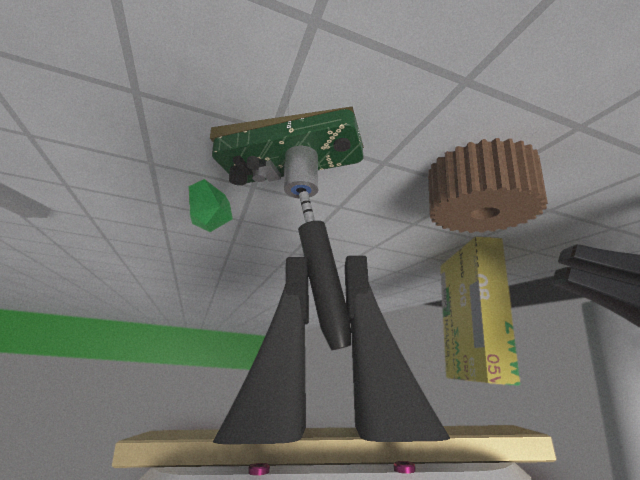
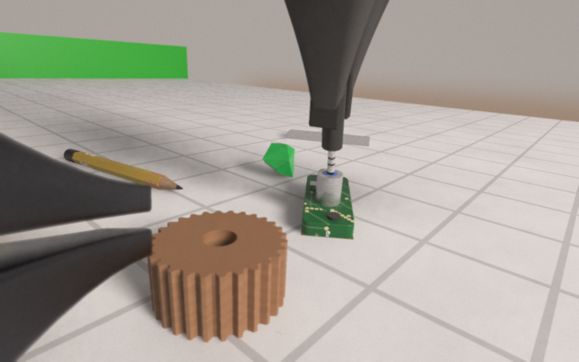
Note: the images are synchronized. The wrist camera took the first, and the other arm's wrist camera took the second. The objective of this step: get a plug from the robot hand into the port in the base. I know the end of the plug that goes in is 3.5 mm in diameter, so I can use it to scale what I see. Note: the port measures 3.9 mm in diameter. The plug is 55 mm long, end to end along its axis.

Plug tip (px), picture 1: [303, 192]
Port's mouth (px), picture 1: [301, 190]
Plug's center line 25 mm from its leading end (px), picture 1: [318, 256]
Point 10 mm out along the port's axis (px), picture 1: [301, 214]
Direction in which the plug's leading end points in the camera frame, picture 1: [-0.23, -0.90, 0.37]
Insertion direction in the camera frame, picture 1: [-0.02, -0.93, 0.37]
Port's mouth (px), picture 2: [330, 173]
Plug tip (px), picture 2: [330, 171]
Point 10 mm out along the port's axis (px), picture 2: [331, 154]
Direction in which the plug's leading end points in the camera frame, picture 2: [0.03, 0.81, 0.58]
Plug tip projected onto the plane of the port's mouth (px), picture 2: [330, 174]
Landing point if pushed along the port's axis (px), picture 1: [303, 189]
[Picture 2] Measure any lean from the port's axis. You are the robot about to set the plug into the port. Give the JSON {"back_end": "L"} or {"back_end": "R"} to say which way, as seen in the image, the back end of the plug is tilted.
{"back_end": "L"}
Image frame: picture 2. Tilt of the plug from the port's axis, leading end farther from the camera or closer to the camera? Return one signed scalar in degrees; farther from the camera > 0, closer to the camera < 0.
12
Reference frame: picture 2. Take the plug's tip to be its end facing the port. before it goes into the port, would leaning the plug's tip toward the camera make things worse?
no
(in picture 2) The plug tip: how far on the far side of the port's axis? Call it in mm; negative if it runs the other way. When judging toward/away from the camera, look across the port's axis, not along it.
-0.9
